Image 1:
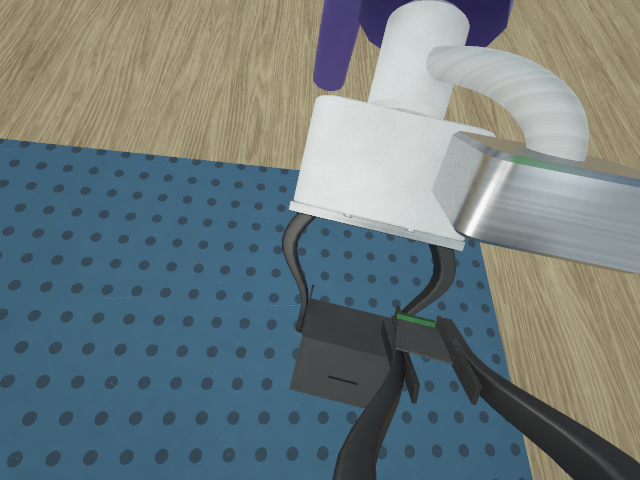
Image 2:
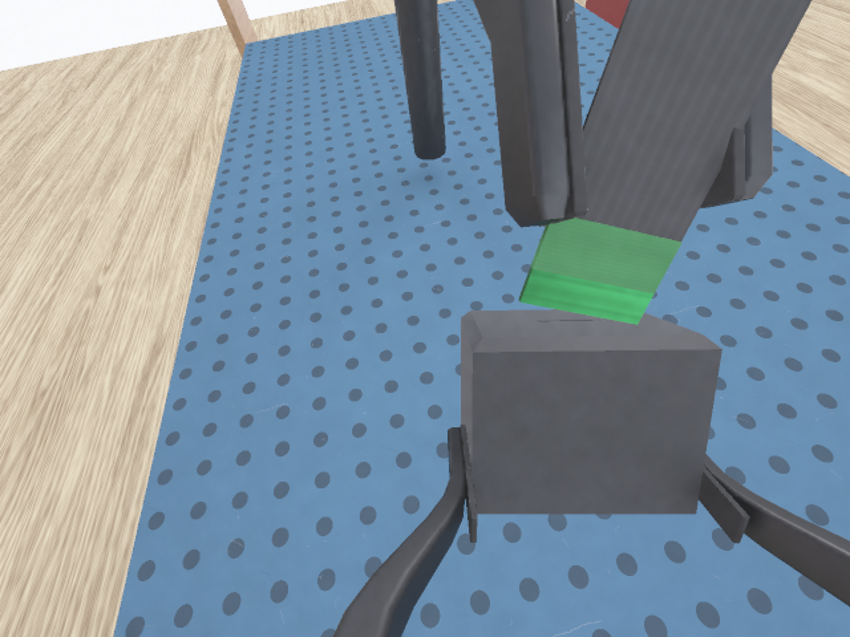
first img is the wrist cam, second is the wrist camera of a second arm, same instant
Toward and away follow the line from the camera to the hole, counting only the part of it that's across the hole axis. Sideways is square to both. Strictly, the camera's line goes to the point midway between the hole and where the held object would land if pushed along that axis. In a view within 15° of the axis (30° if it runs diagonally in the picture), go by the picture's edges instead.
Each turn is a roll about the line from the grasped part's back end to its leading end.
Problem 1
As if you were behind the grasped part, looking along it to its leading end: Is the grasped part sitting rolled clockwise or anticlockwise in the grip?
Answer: Clockwise

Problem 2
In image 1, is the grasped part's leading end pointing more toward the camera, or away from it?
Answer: Away

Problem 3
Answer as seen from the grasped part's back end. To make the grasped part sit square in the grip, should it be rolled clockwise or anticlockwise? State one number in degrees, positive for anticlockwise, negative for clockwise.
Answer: +9.4

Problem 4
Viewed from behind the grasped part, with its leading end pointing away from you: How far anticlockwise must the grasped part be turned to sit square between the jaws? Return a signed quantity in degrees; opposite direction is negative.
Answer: +9.4
